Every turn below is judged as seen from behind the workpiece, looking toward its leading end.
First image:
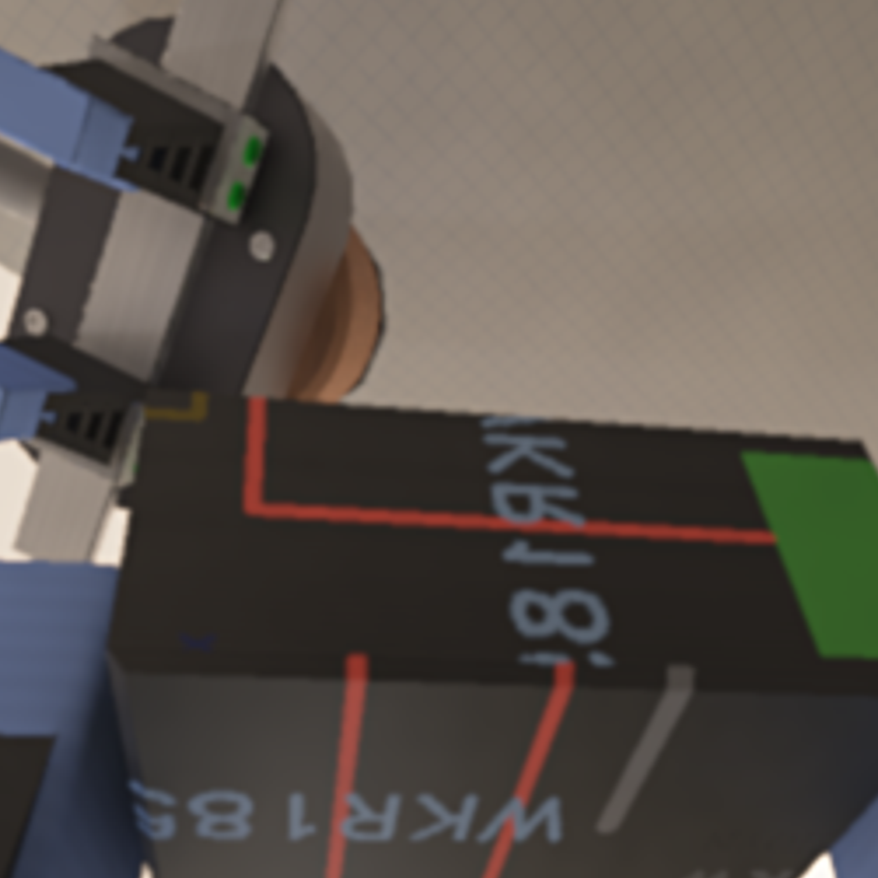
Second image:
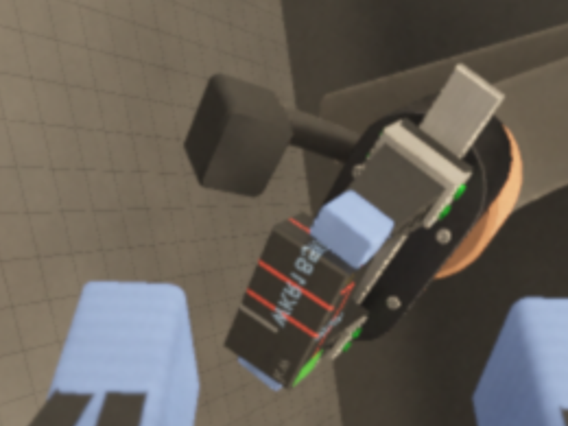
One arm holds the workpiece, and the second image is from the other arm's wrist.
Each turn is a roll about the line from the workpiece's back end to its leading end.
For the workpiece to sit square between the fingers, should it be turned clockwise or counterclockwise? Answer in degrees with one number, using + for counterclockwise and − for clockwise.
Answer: 6

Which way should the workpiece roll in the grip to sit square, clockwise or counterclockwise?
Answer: counterclockwise
